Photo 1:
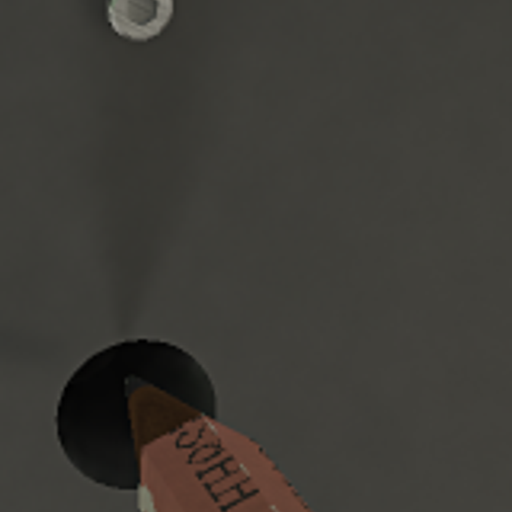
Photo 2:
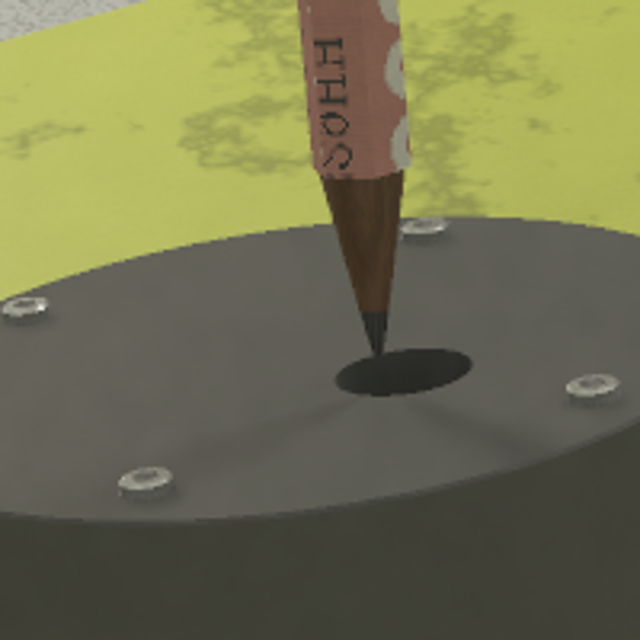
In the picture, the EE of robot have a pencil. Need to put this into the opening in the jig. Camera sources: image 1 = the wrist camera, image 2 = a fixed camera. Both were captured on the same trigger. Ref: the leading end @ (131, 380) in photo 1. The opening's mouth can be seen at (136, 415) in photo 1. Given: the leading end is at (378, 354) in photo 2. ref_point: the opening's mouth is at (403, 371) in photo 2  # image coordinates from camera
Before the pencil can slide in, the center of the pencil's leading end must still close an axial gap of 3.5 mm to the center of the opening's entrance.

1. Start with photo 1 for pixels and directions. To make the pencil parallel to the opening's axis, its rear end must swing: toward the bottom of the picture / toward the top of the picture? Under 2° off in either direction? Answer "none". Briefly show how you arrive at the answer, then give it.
Leading end at (131, 380)
20 mm back along its center line: (203, 483)
If it were straight, that would be at (205, 469)
The difference has a component of 14.1 px toward the bottom of the picture
At about 12.63 px/mm, that's 14.1 / 12.63 = 1.1 mm
Its rear end leans asin(1.1 / 20) = 3° that way, so its leading end points toward the top of the picture
Final answer: Up
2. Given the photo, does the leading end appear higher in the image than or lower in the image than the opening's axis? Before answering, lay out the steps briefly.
Leading end at (131, 380), opening at (136, 415)
Gap along the axis ≈ 3.5 mm
Pushed straight in, it lands at (119, 367)
Its miss has a component of 48.5 px toward the top of the picture
Scale that way ≈ 11.05 px/mm
Offset = 48.5 / 11.05 = 4.4 mm
Final answer: Higher
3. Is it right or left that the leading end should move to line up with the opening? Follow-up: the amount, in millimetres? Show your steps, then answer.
Leading end at (131, 380), opening at (136, 415)
Gap along the axis ≈ 3.5 mm
Pushed straight in, it lands at (119, 367)
Its miss has a component of 21.0 px left
Scale that way ≈ 11.67 px/mm
Offset = 21.0 / 11.67 = 1.8 mm
Final answer: Right, 1.8 mm
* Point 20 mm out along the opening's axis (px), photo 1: (209, 506)
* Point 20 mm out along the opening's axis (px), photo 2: (377, 174)
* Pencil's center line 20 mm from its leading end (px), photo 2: (360, 151)
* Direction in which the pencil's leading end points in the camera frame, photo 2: [0.08, 0.91, 0.41]
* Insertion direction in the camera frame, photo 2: [0.12, 0.89, 0.44]
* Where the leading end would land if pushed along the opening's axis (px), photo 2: (382, 388)
